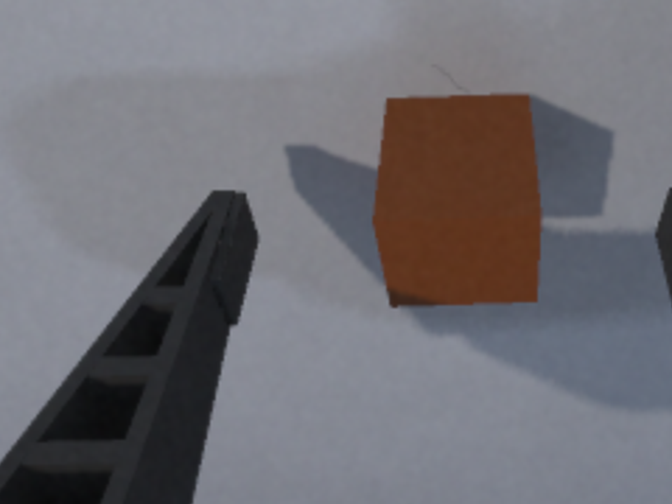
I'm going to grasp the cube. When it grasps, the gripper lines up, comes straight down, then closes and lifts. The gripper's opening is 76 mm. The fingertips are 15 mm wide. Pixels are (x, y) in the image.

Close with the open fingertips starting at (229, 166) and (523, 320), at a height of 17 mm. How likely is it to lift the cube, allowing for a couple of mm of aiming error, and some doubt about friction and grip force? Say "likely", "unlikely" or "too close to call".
unlikely
